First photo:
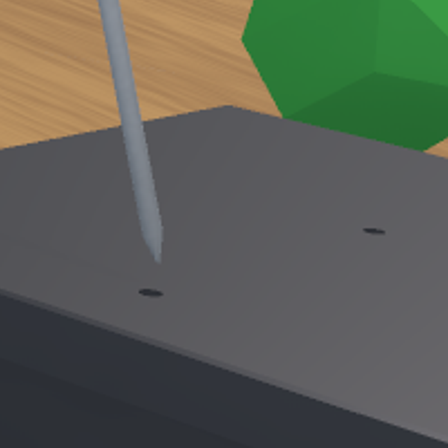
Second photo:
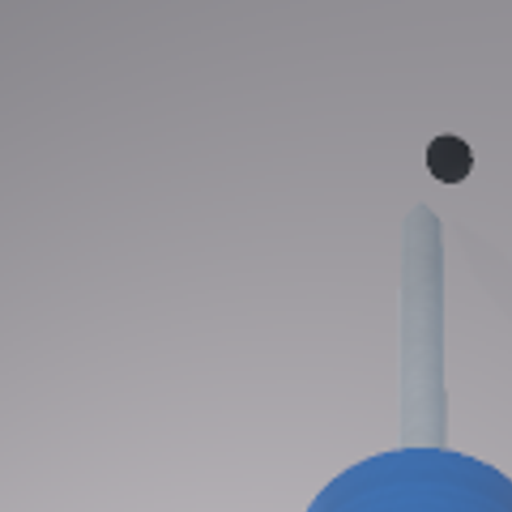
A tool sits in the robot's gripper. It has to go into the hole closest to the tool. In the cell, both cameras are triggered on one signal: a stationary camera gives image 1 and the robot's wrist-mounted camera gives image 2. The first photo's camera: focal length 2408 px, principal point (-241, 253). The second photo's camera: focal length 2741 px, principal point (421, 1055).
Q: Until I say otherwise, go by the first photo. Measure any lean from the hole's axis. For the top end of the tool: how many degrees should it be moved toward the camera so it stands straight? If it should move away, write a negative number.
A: +3°

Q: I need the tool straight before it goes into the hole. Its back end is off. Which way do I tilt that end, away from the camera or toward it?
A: Toward the camera.

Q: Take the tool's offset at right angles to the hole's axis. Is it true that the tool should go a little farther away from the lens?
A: No

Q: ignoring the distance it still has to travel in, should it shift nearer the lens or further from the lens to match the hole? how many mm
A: nearer the lens, 1.6 mm

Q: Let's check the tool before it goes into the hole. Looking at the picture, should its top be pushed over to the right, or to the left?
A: Right

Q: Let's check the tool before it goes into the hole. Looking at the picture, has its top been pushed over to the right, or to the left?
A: Left
